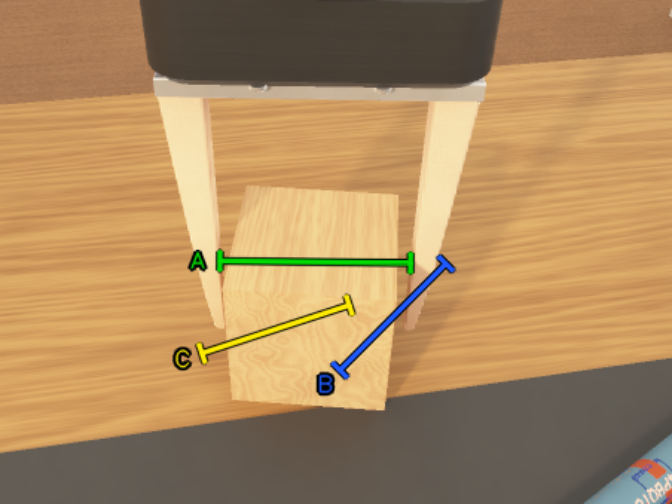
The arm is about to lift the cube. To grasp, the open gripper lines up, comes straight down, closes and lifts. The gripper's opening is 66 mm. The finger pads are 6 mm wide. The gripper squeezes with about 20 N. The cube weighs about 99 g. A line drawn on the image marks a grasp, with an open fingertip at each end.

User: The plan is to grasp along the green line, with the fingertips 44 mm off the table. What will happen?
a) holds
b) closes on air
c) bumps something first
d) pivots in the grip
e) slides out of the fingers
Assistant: a
